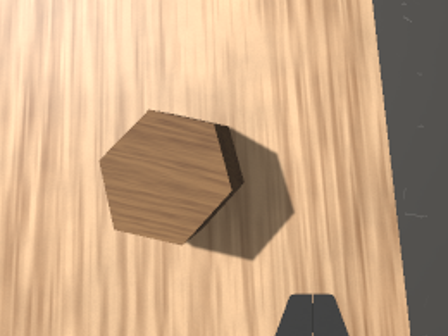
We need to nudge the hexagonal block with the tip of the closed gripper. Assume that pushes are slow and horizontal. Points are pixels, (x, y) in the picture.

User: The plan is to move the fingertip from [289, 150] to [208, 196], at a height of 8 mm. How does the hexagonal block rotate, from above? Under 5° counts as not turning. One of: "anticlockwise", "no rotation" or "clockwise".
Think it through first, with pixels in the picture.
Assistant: In the picture, it goes mostly left.
The center of mass is at [177, 172]. Projected to the push's height, it's at [184, 170].
The push's line passes below the center of mass.
Pushing left, below the center of mass, turns it clockwise.
Answer: clockwise
